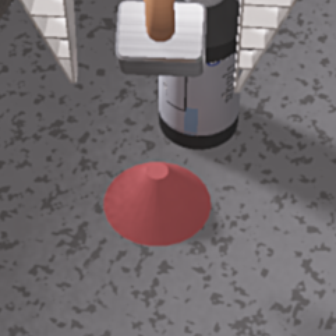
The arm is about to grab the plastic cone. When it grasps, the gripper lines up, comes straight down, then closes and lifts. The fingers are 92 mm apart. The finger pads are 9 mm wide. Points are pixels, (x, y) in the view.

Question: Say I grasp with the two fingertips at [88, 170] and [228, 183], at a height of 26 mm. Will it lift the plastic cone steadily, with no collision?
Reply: No
